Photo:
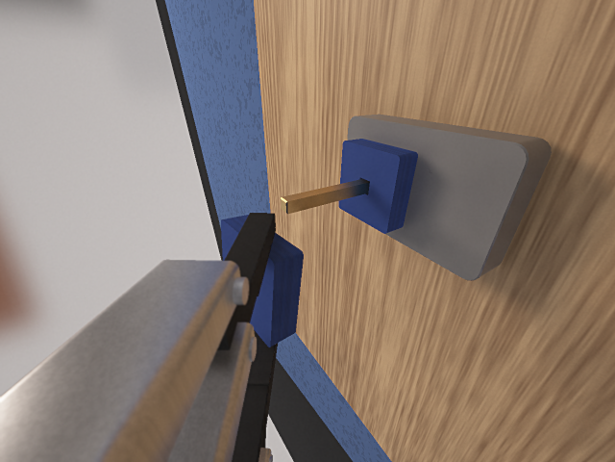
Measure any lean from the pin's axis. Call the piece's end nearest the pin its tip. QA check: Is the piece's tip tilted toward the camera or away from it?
The tip is tilted 10° away from the camera.
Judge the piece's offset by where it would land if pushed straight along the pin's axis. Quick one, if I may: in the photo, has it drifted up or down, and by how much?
Down, 26.4 mm
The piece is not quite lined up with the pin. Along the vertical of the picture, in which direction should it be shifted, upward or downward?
Upward
